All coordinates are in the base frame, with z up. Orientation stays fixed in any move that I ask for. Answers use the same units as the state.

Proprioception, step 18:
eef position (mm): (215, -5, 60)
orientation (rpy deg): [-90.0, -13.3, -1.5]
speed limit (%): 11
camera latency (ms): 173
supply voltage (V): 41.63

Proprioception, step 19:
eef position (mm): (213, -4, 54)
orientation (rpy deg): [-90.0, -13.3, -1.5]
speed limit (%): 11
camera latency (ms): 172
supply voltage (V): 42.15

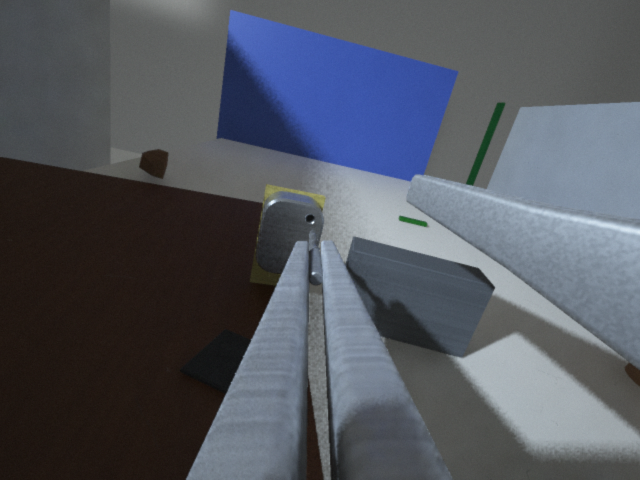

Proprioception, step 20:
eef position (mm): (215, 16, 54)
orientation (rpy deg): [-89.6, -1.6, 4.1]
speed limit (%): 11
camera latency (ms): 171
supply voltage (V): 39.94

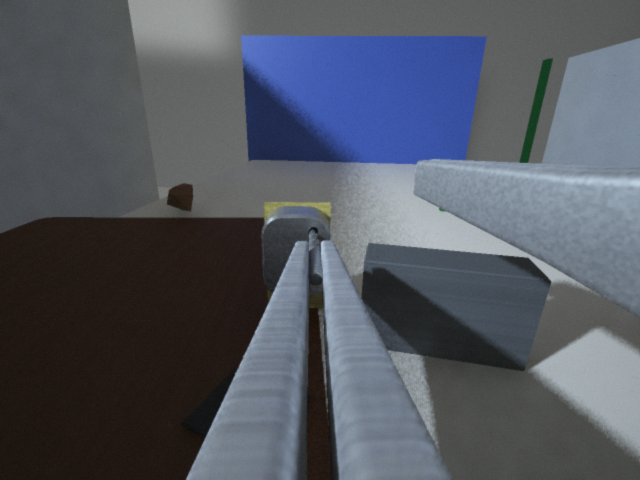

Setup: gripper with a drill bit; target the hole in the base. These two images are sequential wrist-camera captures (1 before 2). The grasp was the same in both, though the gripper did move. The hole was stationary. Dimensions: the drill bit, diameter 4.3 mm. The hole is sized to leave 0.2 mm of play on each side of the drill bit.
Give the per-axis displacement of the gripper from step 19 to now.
(2, 20, 0)

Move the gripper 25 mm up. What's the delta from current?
(0, 0, 25)

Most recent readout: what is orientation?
[-89.6, -1.6, 4.1]
